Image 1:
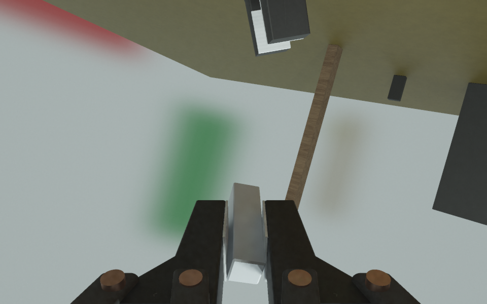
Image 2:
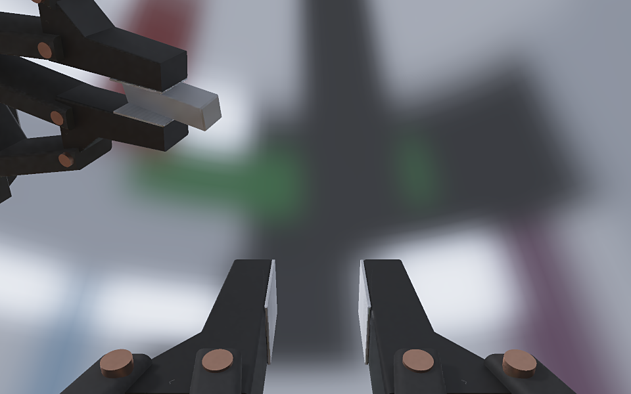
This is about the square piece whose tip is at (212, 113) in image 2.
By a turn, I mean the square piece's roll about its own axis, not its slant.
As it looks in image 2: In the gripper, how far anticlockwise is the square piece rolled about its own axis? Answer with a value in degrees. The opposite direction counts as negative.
13

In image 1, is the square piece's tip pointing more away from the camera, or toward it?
away
